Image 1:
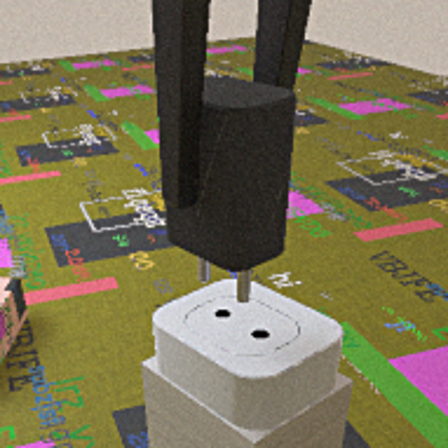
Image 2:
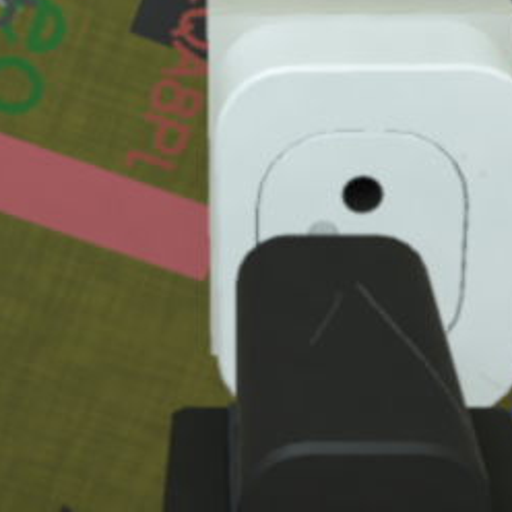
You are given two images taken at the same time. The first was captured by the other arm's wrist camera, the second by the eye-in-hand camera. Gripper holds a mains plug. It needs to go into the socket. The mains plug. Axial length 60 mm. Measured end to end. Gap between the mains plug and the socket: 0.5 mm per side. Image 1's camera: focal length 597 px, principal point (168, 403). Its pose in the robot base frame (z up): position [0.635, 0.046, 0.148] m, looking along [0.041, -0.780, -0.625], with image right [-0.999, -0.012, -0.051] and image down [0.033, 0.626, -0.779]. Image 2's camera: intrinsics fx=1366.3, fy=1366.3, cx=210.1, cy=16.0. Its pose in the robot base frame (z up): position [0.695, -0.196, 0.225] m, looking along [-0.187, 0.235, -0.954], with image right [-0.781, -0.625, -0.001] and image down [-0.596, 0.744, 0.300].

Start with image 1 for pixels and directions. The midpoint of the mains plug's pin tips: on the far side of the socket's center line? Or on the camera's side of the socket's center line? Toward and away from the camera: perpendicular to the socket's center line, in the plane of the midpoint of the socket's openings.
camera's side

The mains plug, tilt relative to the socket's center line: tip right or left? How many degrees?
left, 0.4 deg

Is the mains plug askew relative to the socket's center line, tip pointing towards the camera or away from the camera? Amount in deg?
away, 1.1 deg

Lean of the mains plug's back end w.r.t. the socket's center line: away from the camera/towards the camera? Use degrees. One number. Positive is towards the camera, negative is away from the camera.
1.1
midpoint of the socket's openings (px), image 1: (241, 323)
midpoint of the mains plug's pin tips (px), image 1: (223, 290)
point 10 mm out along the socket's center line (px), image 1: (241, 298)
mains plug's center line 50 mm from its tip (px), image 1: (225, 130)
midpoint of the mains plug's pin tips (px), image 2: (320, 293)
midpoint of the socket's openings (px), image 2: (361, 251)
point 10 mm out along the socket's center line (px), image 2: (368, 283)
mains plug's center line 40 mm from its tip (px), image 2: (344, 473)
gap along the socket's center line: 15.3 mm
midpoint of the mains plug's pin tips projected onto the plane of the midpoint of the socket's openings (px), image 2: (313, 243)
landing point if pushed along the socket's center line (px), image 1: (223, 329)

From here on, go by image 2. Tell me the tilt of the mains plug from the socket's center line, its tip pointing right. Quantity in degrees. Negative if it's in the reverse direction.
0.6
